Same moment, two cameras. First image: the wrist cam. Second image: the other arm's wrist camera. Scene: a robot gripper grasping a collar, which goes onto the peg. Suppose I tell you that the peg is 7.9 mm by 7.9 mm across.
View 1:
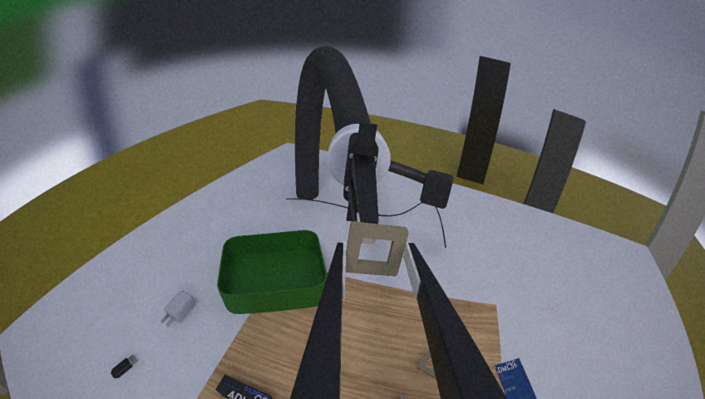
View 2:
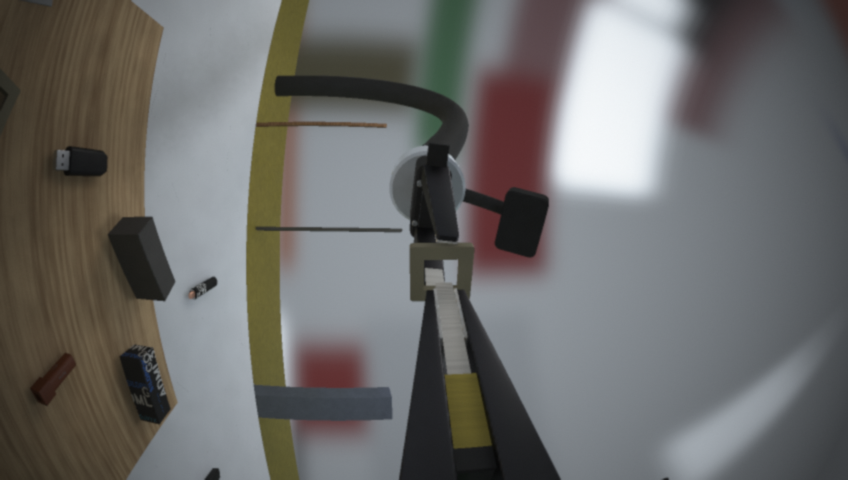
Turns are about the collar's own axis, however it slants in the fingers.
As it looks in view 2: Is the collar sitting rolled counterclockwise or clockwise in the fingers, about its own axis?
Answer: counterclockwise

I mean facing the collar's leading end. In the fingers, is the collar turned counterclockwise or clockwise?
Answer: counterclockwise

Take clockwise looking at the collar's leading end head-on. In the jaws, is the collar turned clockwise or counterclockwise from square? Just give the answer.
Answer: counterclockwise

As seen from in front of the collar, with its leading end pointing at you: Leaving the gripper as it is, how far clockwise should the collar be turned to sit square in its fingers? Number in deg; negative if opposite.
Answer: 6
